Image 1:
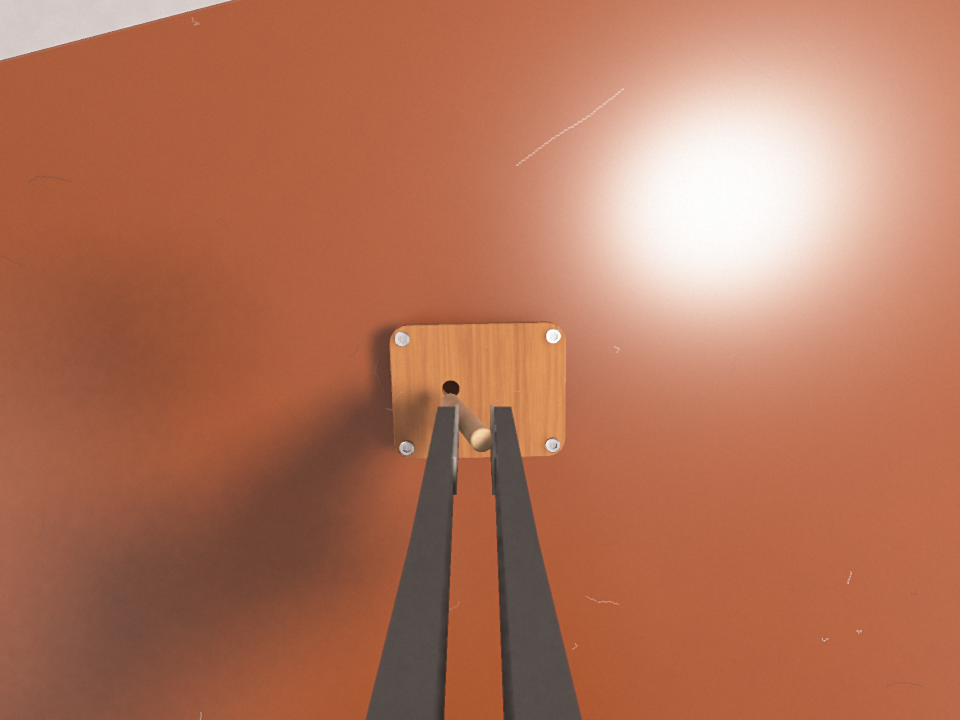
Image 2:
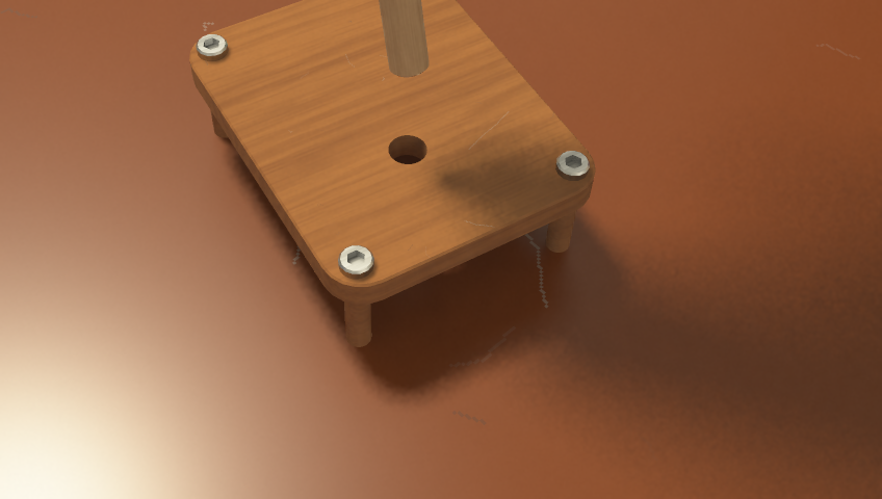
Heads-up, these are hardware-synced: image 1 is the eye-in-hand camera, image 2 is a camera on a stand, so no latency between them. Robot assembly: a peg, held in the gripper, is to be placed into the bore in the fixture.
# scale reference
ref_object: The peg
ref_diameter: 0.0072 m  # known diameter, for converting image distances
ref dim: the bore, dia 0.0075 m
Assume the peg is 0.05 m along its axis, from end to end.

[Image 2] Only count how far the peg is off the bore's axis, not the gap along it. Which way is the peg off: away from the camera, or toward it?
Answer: away
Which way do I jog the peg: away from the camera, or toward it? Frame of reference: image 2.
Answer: toward
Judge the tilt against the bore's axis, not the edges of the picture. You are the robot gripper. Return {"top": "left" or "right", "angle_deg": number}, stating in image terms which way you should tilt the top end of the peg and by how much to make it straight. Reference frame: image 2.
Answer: {"top": "right", "angle_deg": 8}
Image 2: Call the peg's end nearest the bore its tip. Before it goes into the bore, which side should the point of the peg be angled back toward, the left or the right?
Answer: It should be angled back toward the left.
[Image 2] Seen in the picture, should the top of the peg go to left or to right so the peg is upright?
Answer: right
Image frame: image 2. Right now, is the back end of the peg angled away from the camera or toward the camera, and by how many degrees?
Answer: Away from the camera, 11 degrees
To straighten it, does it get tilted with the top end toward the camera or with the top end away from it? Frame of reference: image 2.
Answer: Top toward
